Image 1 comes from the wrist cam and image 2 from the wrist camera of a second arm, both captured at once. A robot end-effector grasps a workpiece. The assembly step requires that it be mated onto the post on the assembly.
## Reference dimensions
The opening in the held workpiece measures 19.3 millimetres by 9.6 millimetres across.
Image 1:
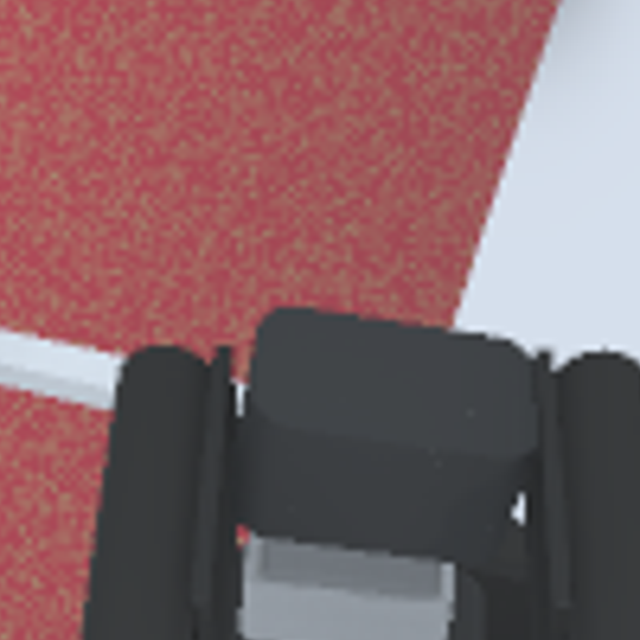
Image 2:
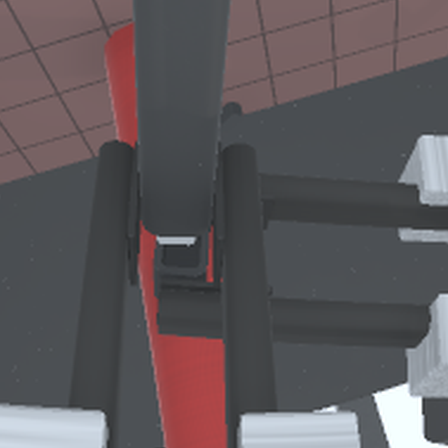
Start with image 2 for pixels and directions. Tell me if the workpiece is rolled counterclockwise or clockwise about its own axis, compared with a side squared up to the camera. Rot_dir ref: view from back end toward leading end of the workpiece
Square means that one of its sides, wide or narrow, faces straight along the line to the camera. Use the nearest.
counterclockwise
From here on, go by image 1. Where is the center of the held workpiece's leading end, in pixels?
(366, 491)
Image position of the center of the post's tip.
(351, 555)
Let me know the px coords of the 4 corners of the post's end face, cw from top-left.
(253, 506), (458, 529), (452, 606), (241, 582)
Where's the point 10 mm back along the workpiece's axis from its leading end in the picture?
(389, 412)
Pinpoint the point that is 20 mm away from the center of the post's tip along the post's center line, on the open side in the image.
(368, 399)
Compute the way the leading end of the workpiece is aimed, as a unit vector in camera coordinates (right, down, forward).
[-0.23, 0.72, 0.66]
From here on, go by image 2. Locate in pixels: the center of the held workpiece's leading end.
(183, 237)
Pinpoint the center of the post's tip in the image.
(176, 212)
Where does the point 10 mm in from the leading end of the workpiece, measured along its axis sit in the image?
(182, 260)
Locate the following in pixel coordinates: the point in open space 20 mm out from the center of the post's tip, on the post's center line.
(175, 253)
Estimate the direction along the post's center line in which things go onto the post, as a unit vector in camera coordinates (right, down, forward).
[0.04, -0.66, -0.75]
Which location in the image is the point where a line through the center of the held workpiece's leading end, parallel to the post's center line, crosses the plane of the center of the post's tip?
(183, 214)
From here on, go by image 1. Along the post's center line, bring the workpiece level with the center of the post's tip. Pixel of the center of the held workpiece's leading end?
(357, 571)
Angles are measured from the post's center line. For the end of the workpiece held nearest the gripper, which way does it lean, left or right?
right
